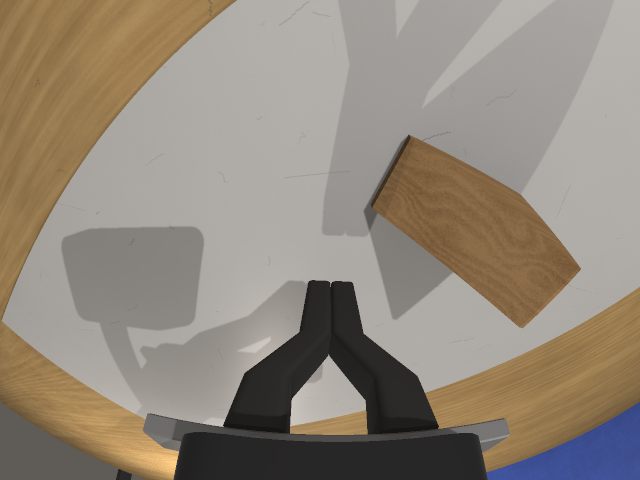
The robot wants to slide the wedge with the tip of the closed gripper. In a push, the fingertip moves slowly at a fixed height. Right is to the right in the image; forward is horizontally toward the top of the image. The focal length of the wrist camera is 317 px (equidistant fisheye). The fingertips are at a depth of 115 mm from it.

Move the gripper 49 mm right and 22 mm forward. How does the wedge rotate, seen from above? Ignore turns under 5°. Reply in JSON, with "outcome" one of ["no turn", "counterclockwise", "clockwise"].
{"outcome": "counterclockwise"}

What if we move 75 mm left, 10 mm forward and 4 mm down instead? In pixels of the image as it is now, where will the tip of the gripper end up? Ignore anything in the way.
[140, 265]
